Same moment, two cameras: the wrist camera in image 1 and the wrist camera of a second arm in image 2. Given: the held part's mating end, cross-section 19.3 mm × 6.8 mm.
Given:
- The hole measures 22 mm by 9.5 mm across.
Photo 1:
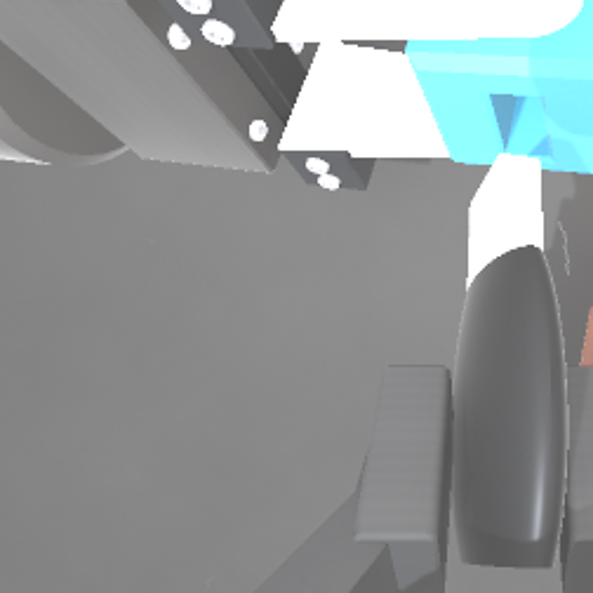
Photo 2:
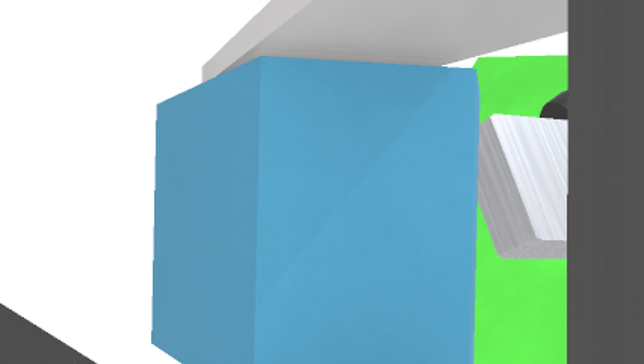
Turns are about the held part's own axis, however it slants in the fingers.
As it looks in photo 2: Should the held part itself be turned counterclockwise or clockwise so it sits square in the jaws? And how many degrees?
17° clockwise
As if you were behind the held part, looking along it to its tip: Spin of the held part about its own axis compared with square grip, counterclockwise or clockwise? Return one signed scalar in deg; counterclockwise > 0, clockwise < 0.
-17
